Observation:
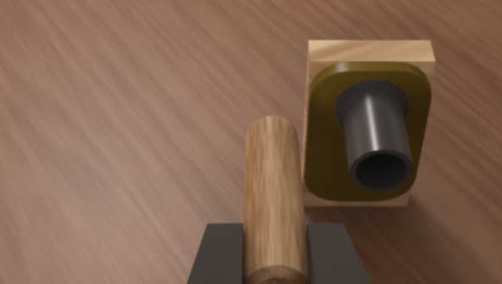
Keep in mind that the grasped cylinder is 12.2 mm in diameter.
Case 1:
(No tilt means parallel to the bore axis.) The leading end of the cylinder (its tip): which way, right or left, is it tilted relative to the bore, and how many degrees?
Left, 2°
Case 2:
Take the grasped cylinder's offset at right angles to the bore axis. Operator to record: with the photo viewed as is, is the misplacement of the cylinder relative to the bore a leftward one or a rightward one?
Leftward
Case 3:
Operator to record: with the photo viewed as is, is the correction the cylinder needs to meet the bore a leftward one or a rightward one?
Rightward
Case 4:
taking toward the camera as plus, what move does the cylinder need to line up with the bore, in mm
-25.5 mm
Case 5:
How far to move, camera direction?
25.5 mm away from the camera.
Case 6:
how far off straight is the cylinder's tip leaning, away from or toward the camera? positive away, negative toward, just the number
+16°
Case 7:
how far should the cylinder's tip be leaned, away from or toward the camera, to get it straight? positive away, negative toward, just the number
-16°
